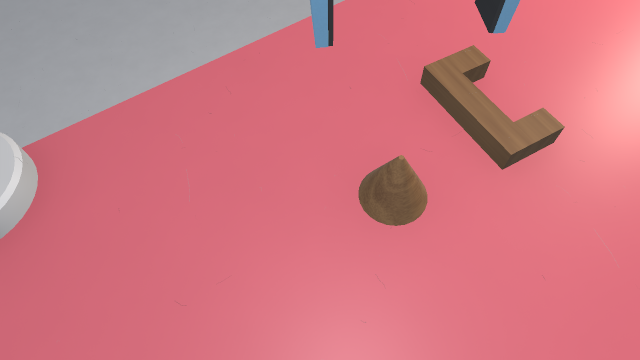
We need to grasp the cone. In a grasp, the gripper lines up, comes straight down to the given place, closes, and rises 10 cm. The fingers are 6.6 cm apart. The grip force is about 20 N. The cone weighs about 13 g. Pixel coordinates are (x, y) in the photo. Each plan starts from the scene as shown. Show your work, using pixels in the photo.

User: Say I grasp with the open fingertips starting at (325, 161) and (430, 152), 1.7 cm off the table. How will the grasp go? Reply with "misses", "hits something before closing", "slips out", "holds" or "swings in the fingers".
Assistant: Way in: clear.
The fingers overlap it by 1.1 cm from their tips.
They meet a corner or a slope.
That's too steep for friction to hold.
Answer: slips out

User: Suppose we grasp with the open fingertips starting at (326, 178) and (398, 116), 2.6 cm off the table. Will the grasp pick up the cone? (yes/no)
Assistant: Way in: clear.
Between the pads: nothing. They close 0.8 cm to the side of it.
Answer: no
